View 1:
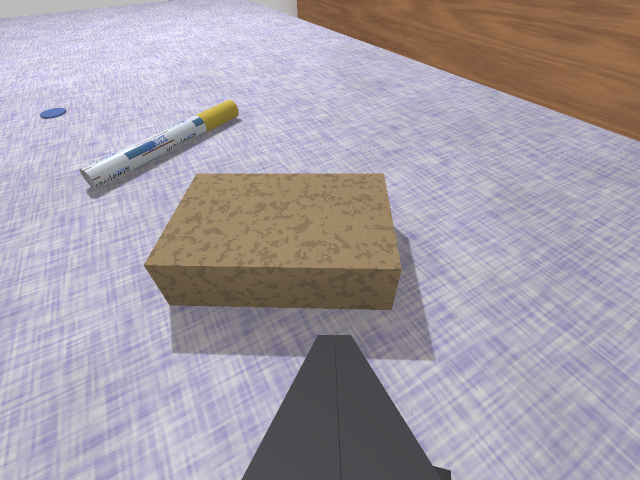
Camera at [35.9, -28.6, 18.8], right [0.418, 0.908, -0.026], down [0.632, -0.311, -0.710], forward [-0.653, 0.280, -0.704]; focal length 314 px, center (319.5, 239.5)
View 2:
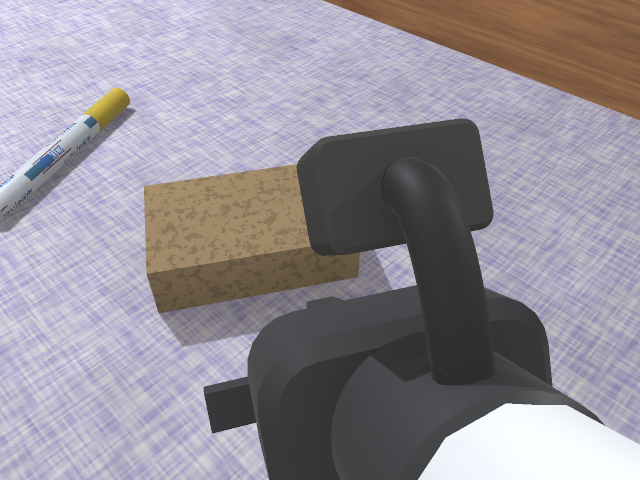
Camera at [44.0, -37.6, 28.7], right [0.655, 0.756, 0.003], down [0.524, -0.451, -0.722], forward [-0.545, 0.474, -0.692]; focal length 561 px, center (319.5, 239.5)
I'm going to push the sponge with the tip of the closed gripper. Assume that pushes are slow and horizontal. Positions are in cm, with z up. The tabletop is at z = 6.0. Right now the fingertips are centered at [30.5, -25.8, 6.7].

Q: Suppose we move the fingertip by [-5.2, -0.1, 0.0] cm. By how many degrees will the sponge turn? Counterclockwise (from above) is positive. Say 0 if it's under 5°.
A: 0

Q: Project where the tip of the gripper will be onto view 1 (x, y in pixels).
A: [288, 260]

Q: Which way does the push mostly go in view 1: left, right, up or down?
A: up

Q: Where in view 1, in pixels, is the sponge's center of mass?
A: [284, 234]
